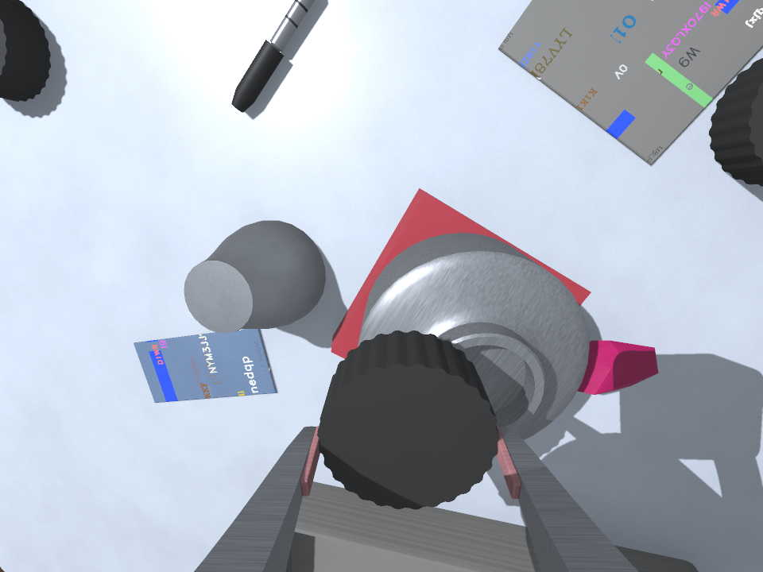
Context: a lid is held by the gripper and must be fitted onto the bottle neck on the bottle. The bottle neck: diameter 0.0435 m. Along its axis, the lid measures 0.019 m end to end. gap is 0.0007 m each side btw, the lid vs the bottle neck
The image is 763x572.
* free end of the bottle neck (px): [482, 391]
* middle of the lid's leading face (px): [405, 399]
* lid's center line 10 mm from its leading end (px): [406, 419]
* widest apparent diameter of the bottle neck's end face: 123 px
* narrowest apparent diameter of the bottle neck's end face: 101 px
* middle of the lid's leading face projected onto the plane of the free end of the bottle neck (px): [404, 390]

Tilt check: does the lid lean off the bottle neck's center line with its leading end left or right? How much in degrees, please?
0°
